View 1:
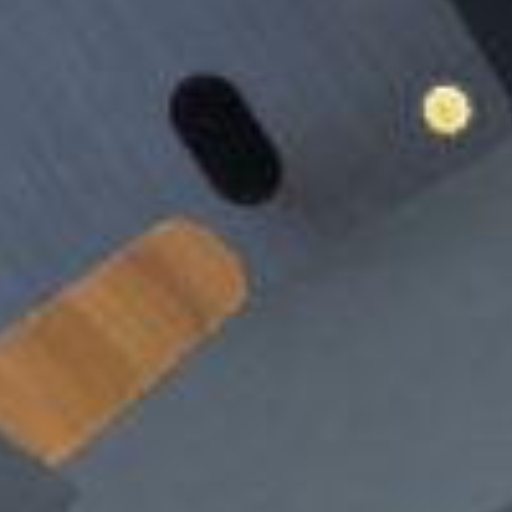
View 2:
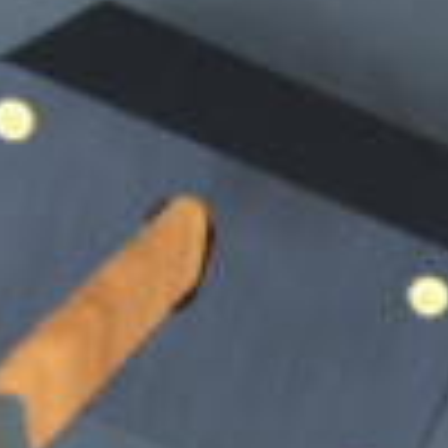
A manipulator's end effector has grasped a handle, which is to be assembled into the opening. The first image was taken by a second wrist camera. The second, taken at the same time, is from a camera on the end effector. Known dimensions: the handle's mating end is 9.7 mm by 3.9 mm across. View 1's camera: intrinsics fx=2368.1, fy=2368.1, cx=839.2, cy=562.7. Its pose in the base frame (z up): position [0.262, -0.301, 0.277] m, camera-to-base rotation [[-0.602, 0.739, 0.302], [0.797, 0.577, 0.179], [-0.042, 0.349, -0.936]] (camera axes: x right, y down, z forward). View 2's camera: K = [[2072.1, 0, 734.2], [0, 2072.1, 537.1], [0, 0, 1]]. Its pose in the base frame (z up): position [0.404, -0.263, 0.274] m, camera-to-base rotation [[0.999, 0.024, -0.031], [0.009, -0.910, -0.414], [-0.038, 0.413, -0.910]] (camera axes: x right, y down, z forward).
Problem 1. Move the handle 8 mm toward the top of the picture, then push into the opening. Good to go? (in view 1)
Not yet. Turn the handle 11.0° clockwise, as seen from its tail end. Then make that move, and slide it straight in.
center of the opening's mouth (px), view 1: (226, 140)
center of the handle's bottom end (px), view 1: (214, 253)
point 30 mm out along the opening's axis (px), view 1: (123, 206)
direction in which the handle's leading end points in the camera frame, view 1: [0.04, -0.35, 0.94]
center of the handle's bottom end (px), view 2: (194, 231)
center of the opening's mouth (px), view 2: (172, 257)
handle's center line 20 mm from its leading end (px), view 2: (136, 290)
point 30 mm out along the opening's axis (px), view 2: (83, 347)
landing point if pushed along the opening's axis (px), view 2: (220, 204)
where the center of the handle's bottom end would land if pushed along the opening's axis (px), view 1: (246, 228)
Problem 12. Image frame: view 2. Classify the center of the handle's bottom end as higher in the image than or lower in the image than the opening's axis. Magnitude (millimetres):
6 mm higher
